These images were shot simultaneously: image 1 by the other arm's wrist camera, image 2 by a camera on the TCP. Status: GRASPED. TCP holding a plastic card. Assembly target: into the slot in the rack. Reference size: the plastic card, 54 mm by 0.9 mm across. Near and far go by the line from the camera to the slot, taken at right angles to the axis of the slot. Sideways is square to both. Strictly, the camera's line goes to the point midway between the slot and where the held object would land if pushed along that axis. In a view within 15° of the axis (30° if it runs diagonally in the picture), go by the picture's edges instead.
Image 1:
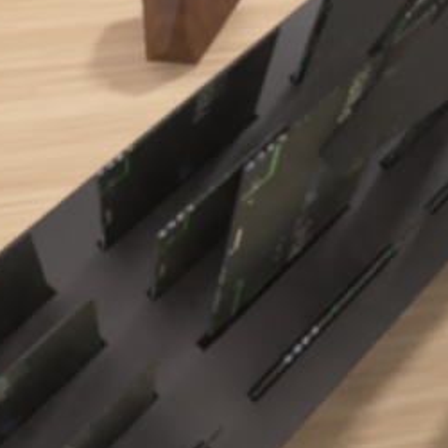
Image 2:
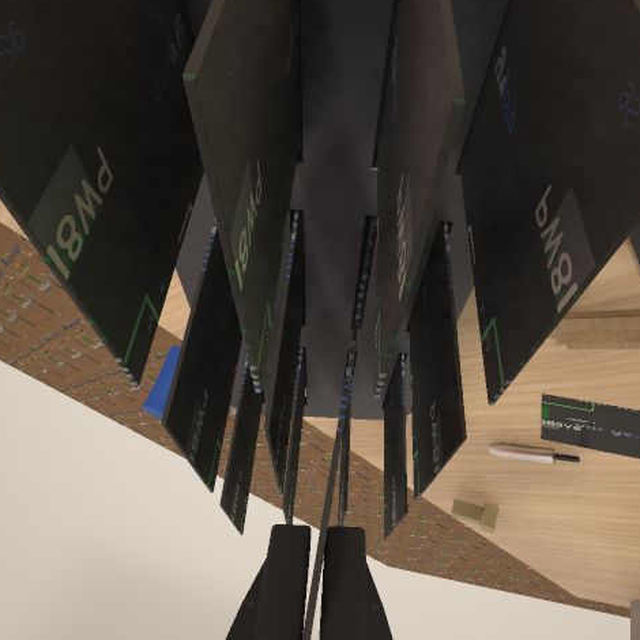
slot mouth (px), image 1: (277, 271)
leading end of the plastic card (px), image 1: (283, 264)
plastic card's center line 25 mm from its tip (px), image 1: (298, 223)
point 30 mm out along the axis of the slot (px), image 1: (295, 239)
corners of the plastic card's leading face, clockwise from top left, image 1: (211, 330), (345, 202), (347, 204), (214, 332)
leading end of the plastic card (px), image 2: (363, 289)
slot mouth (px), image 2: (362, 281)
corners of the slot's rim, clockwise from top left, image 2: (366, 216), (377, 217), (359, 329), (351, 329)
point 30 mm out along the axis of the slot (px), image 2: (359, 381)
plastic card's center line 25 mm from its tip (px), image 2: (350, 368)
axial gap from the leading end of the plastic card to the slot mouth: 4 mm
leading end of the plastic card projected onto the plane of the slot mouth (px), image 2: (363, 279)
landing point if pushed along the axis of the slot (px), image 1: (281, 267)
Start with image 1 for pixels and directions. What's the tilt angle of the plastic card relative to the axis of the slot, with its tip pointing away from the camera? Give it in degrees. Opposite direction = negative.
-6.8
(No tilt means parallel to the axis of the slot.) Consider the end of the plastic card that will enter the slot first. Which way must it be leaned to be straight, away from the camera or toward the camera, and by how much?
Away from the camera, 6.8°
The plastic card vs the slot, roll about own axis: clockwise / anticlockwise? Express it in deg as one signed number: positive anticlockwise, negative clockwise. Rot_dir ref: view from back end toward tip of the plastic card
0.0
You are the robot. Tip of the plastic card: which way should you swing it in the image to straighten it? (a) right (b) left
b
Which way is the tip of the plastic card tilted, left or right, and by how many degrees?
Right, 4.3 degrees
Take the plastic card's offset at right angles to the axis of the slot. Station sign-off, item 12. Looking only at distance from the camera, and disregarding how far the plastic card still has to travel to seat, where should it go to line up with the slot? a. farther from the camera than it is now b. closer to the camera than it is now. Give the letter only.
b
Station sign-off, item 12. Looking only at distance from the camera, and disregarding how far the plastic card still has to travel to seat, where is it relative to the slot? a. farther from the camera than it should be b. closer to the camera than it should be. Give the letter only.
a
